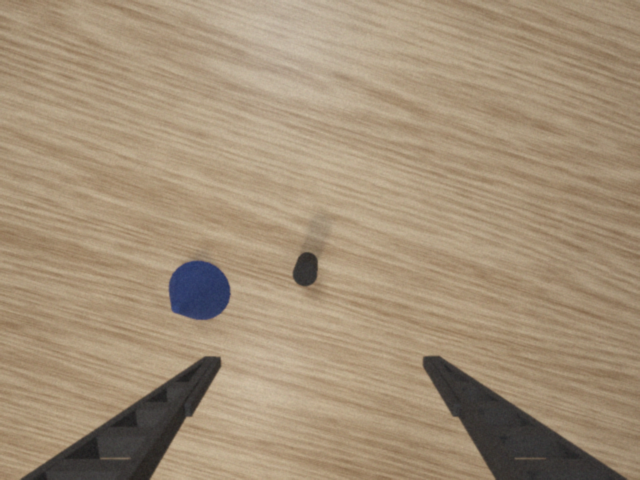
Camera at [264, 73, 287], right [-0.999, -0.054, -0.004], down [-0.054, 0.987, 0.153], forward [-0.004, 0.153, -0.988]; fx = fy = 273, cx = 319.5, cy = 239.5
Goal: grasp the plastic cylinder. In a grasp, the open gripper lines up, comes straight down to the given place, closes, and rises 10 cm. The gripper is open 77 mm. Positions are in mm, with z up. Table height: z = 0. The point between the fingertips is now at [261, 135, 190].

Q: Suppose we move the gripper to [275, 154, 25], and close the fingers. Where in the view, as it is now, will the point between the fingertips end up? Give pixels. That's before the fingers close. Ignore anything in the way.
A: [306, 279]

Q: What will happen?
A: A finger catches its edge, and pushes it aside.

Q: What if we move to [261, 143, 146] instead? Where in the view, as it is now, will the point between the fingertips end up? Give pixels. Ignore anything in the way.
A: [320, 327]

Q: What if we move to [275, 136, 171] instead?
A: [290, 336]

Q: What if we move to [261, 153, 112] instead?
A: [320, 316]
